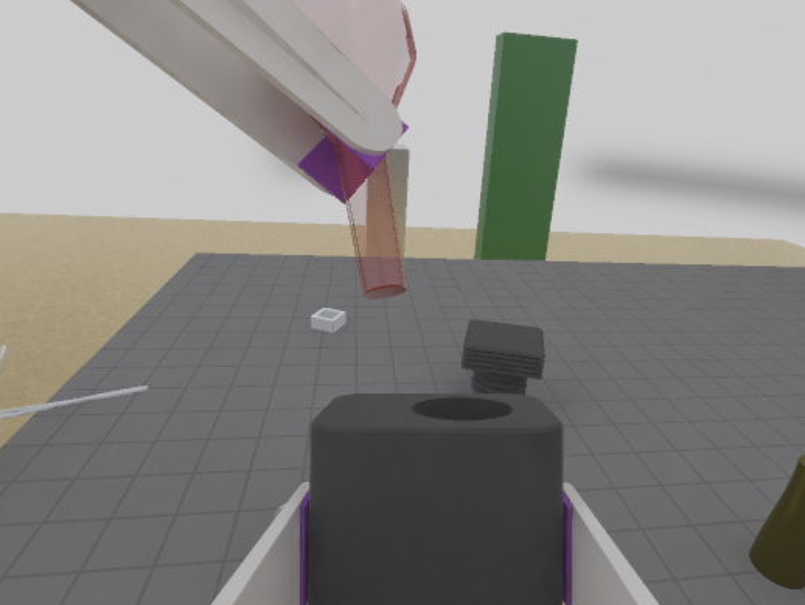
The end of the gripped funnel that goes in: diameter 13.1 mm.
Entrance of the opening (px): (462, 407)

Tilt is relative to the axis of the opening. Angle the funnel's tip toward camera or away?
away

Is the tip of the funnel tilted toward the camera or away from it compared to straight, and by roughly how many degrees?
Toward the camera, 12°
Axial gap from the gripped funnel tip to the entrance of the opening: 22 mm
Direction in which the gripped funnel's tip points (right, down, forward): [0.19, 0.95, -0.24]
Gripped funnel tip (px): (385, 293)
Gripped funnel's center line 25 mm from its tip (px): (369, 197)

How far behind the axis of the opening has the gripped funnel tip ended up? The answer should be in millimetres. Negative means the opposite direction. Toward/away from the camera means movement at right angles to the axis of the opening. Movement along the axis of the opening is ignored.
25
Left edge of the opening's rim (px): (411, 408)
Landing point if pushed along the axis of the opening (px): (384, 384)

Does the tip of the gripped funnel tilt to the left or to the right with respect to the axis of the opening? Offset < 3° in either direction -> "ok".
Right

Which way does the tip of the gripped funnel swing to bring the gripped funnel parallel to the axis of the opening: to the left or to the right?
Left
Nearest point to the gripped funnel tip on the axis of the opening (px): (462, 293)
